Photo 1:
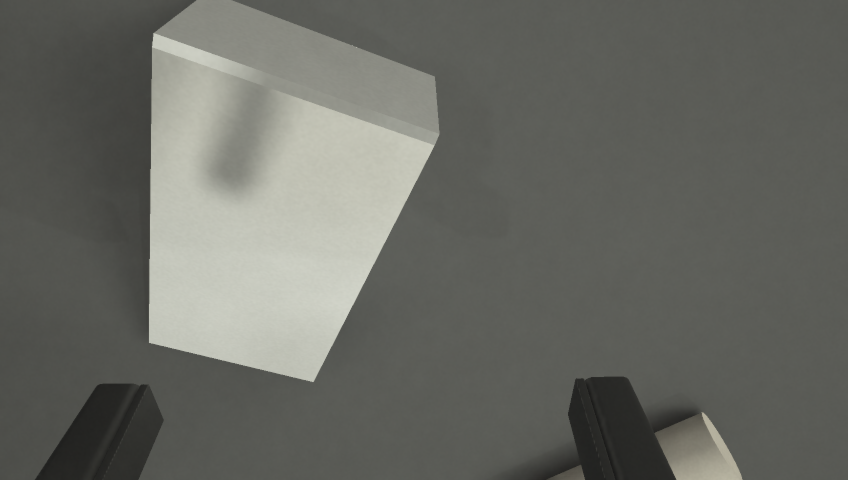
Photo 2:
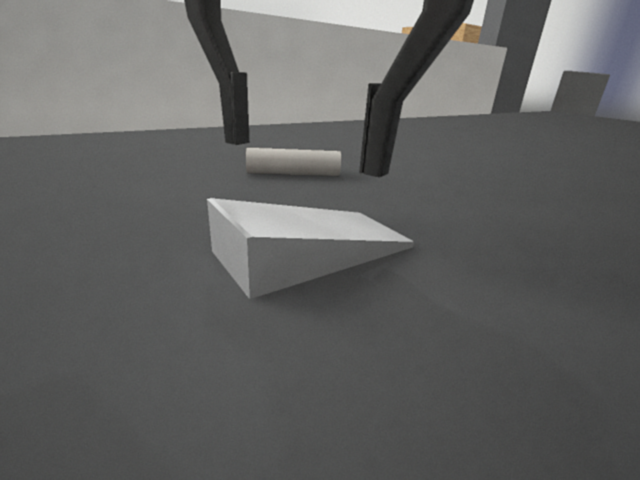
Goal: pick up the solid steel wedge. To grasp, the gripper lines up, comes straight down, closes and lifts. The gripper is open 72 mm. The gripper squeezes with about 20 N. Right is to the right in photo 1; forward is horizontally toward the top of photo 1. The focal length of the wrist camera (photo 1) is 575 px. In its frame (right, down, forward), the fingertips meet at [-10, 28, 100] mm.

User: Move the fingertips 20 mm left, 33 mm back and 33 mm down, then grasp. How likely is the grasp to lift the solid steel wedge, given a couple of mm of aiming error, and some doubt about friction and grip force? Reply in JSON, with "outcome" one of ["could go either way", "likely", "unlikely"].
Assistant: {"outcome": "unlikely"}

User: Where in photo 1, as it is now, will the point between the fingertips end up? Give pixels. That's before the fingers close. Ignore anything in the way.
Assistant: [304, 380]
